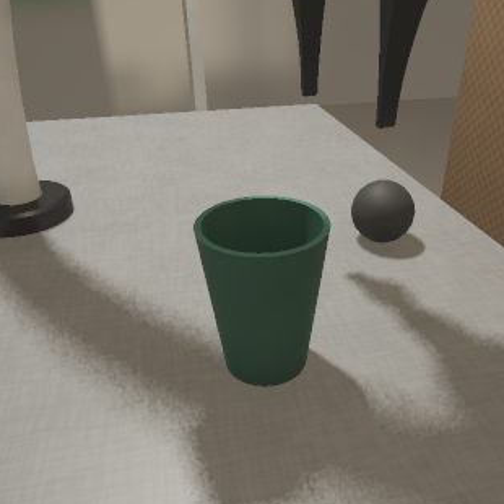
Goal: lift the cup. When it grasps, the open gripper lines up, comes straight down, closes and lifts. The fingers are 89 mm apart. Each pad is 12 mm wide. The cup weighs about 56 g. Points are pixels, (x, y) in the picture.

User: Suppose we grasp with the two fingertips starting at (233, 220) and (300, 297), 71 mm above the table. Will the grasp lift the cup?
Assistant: Yes
